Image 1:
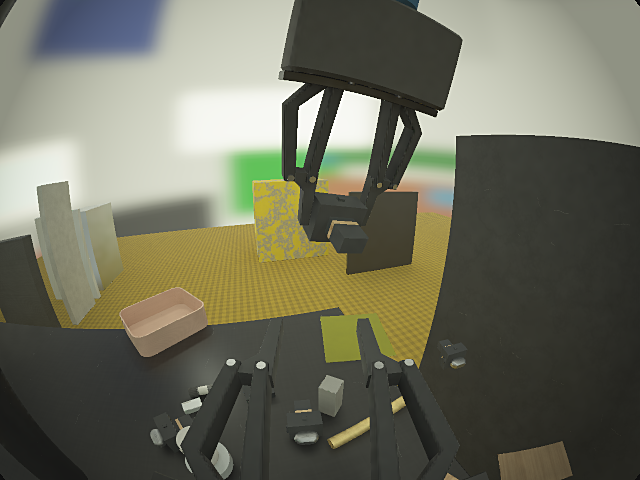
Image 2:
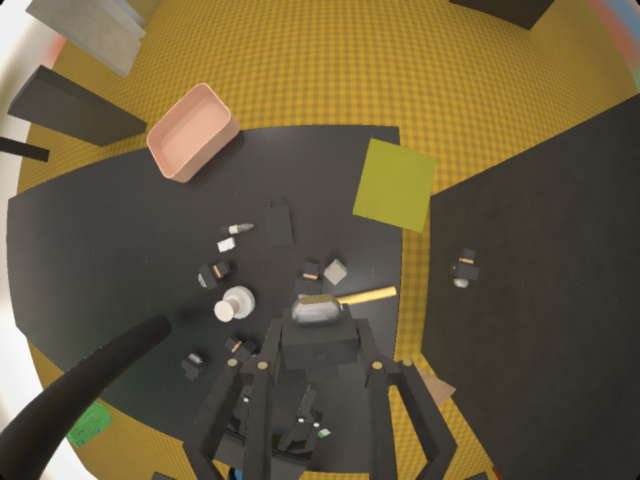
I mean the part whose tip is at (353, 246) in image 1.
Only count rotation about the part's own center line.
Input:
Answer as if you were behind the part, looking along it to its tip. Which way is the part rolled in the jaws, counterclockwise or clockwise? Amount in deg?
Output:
counterclockwise, 5°
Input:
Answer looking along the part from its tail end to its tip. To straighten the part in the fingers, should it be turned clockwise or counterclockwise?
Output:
clockwise
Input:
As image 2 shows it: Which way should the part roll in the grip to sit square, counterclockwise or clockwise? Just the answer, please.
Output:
clockwise
